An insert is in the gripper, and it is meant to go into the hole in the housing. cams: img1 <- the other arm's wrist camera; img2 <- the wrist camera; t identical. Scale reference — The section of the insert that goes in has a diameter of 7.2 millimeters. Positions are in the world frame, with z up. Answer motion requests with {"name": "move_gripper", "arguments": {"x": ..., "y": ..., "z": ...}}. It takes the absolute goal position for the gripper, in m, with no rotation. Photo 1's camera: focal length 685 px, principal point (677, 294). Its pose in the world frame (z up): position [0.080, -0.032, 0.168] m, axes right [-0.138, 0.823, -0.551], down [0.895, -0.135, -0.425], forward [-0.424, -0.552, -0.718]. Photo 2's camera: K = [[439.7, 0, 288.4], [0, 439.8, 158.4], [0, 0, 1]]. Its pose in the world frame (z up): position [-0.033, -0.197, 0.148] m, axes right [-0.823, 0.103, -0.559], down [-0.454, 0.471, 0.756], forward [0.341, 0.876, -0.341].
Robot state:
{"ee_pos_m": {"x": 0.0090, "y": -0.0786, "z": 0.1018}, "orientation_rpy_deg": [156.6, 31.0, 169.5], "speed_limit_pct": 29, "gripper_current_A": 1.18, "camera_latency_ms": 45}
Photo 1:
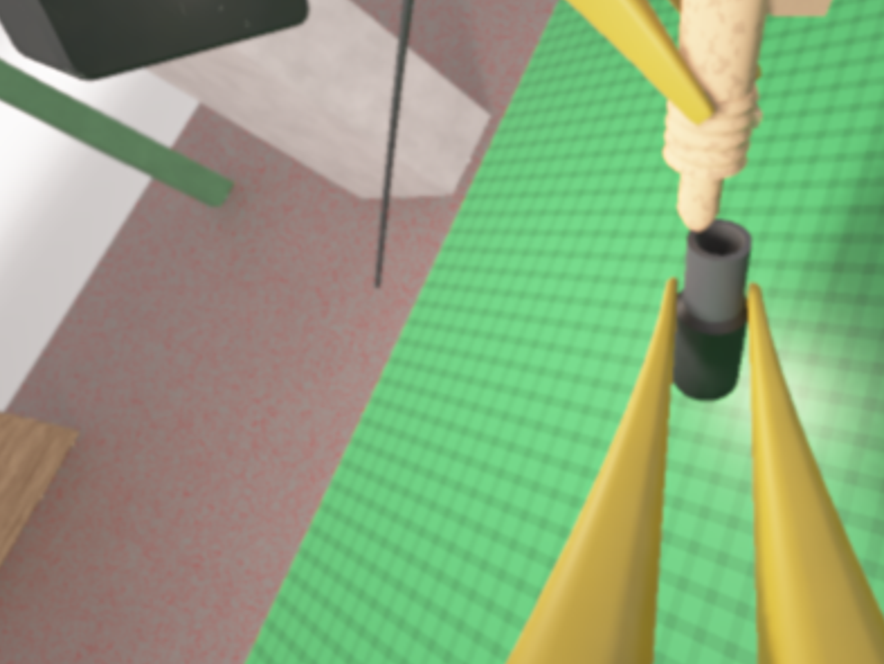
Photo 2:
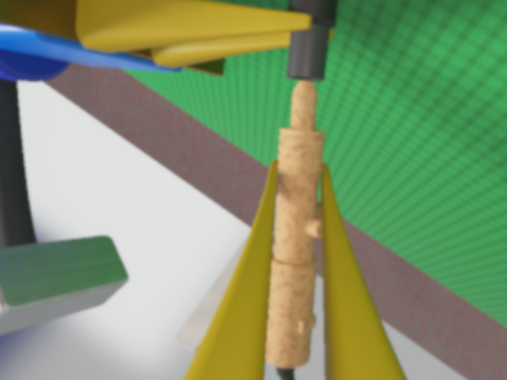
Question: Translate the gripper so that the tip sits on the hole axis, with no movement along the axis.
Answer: {"name": "move_gripper", "arguments": {"x": 0.0110, "y": -0.0746, "z": 0.1000}}
